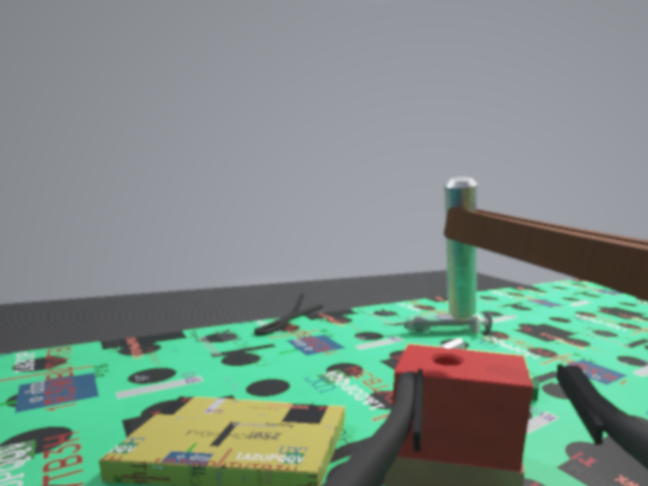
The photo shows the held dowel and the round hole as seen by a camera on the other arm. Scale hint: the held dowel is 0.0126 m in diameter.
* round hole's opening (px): (447, 359)
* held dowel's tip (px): (462, 315)
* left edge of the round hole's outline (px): (433, 358)
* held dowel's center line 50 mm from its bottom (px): (460, 204)
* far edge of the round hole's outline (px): (448, 354)
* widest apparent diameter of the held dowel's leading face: 19 px
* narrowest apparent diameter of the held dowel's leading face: 9 px

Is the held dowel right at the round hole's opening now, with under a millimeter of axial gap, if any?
no
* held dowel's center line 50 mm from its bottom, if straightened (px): (473, 201)
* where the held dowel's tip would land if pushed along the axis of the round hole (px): (458, 360)

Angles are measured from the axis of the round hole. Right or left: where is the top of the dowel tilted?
left

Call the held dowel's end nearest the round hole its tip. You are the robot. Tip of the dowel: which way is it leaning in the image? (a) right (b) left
a

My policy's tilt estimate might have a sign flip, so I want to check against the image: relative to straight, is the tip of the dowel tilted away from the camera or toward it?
The tip is tilted away from the camera.

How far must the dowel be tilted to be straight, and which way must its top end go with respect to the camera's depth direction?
13 degrees, top end away from the camera
